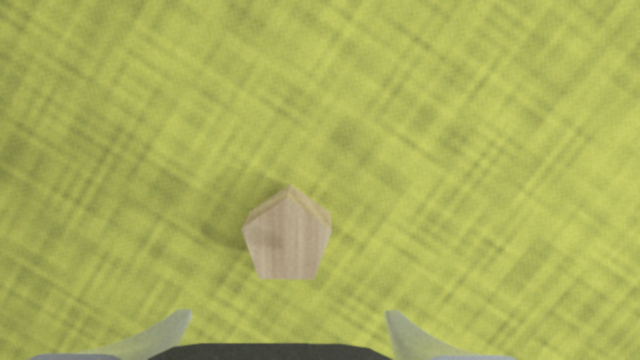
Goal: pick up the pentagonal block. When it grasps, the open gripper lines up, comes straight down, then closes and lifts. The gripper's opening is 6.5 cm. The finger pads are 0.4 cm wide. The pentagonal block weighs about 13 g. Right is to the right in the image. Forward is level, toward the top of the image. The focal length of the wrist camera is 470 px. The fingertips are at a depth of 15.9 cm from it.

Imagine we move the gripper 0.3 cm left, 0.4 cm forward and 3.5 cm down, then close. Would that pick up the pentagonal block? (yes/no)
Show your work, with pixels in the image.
Open fingertips: [205, 262] and [364, 263]
Their height above the table: 2.8 cm
Way in: clear.
Between the pads: nothing. They close 0.3 cm short of it.
Answer: no
